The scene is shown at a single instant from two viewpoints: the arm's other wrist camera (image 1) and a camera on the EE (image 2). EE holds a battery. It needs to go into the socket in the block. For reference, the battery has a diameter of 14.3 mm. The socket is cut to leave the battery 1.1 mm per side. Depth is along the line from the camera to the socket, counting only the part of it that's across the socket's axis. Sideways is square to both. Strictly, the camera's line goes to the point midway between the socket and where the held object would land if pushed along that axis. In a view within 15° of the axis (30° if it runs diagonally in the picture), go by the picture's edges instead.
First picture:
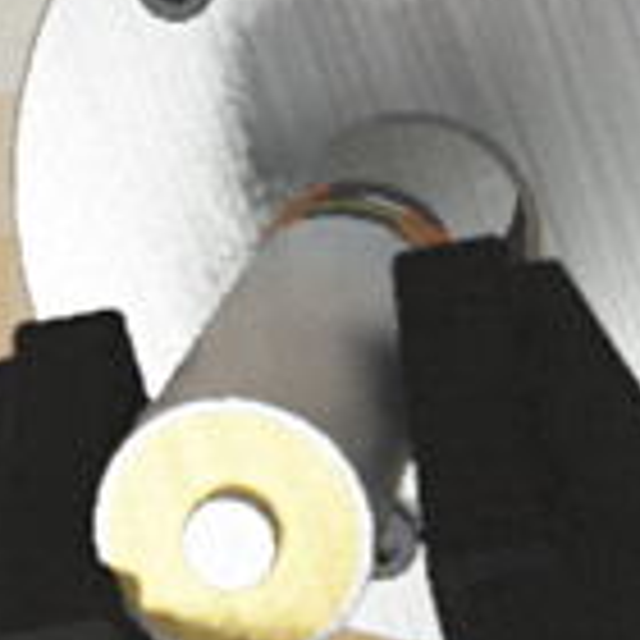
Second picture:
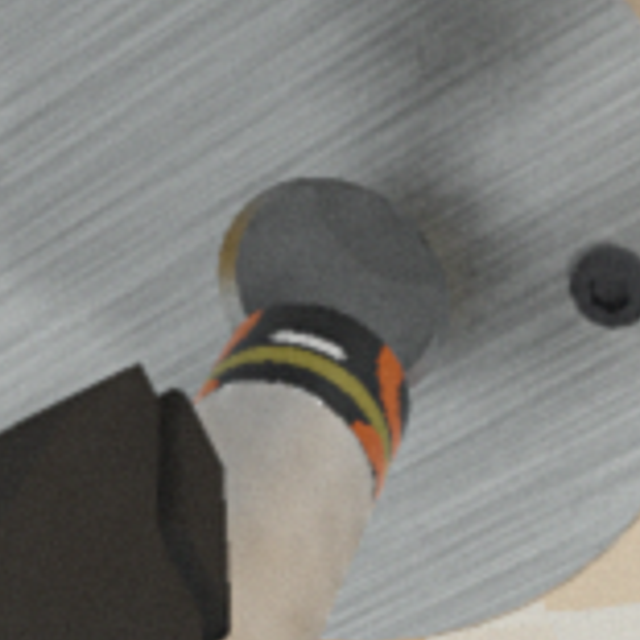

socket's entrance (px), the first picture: (411, 239)
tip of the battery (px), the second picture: (315, 387)
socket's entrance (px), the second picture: (331, 292)
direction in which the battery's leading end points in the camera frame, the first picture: [0.19, -0.12, 0.97]
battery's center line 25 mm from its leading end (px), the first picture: (306, 389)
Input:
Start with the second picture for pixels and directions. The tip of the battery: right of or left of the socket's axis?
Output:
right
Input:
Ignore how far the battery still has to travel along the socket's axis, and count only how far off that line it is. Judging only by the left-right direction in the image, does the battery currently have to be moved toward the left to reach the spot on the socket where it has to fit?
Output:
Yes
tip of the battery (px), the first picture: (360, 281)
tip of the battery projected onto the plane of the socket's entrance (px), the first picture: (363, 250)
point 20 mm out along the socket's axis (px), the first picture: (409, 308)
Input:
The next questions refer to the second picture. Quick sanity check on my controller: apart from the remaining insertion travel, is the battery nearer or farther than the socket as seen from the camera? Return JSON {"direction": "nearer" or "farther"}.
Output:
{"direction": "farther"}
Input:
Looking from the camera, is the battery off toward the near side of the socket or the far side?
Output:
Far side
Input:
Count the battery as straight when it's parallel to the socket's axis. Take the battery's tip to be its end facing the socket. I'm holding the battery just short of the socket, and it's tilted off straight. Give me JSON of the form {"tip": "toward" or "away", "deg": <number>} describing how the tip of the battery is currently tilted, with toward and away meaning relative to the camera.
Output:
{"tip": "toward", "deg": 3}
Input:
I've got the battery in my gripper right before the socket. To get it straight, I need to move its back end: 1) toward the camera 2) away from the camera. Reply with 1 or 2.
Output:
1
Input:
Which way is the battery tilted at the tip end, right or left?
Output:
Left
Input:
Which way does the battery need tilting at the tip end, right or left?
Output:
Right
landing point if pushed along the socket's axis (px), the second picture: (354, 332)
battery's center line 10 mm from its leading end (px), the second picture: (277, 465)
